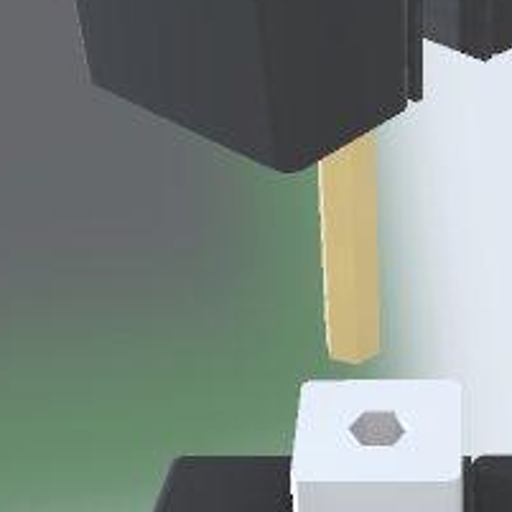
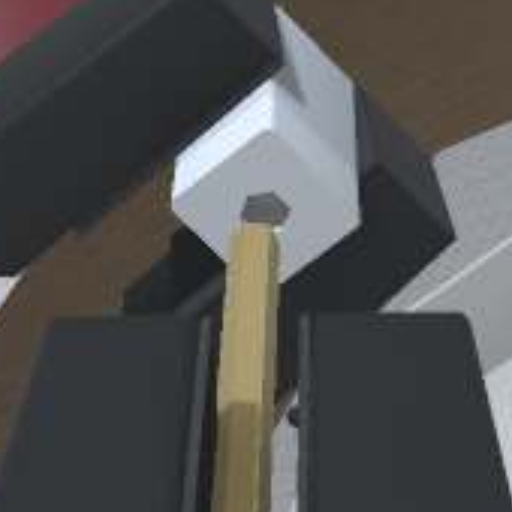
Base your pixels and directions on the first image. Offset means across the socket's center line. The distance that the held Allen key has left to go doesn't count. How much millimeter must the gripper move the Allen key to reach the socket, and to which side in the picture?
1 mm to the right
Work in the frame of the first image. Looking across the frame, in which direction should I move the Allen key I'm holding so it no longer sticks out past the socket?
To the right.
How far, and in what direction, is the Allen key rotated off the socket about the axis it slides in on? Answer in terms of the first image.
18 degrees clockwise
